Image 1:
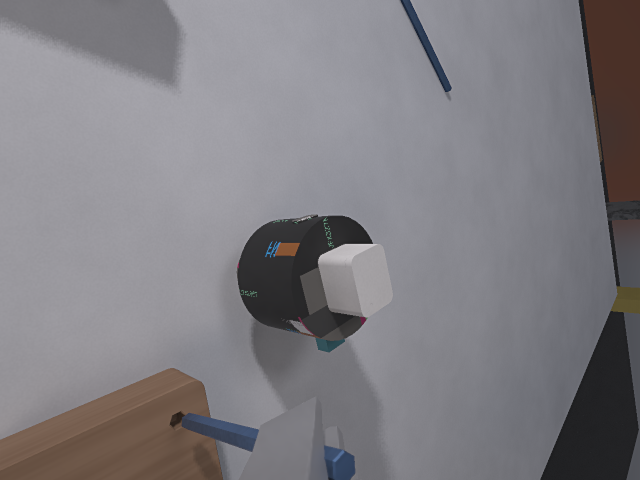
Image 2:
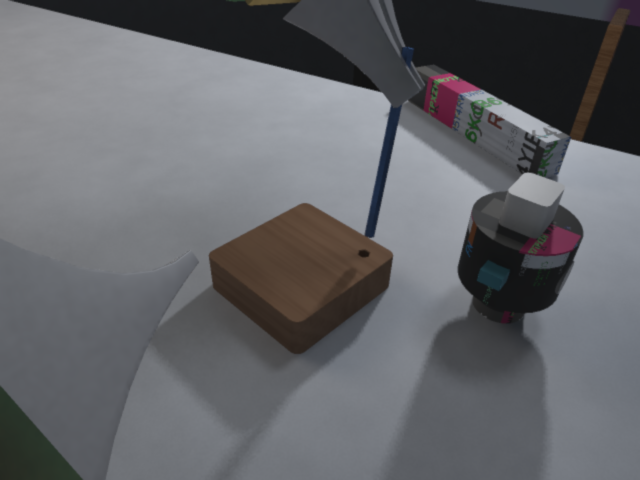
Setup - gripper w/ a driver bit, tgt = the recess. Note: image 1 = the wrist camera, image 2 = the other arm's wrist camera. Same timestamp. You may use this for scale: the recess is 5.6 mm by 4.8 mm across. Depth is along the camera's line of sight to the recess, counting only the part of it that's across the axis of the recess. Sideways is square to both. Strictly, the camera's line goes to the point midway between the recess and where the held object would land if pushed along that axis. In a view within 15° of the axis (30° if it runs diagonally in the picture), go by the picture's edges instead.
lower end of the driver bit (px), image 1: (188, 421)

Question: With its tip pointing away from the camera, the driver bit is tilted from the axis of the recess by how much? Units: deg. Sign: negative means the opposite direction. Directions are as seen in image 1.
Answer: 16

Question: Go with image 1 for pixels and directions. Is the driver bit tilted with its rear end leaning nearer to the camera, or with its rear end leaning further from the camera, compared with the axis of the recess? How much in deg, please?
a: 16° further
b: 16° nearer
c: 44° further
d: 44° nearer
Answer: b
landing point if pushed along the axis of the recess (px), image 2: (367, 250)

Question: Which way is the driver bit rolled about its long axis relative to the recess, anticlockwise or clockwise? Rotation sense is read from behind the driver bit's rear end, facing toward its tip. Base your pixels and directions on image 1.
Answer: anticlockwise

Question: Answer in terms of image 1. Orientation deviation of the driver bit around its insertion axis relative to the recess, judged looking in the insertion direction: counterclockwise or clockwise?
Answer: counterclockwise

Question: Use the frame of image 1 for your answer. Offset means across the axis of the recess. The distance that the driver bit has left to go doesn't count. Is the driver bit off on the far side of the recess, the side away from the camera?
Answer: No

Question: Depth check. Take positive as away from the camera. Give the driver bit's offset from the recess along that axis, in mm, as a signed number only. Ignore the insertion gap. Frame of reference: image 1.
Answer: -2
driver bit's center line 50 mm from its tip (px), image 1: (257, 441)
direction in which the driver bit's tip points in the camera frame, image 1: [-0.55, 0.26, 0.79]
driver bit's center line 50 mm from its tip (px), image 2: (391, 127)
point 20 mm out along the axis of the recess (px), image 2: (367, 218)
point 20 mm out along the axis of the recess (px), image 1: (208, 441)
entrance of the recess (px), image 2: (363, 253)

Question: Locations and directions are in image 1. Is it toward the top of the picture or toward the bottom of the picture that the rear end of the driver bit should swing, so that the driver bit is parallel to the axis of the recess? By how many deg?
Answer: down, 5°

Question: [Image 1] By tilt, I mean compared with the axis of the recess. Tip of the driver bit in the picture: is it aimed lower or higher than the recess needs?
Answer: lower
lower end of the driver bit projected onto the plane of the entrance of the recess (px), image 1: (176, 413)
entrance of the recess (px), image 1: (178, 420)
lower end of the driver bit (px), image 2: (369, 236)

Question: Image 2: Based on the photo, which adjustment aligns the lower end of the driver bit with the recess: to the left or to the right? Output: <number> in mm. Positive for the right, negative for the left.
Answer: -2

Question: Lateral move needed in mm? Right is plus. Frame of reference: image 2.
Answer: -2 mm
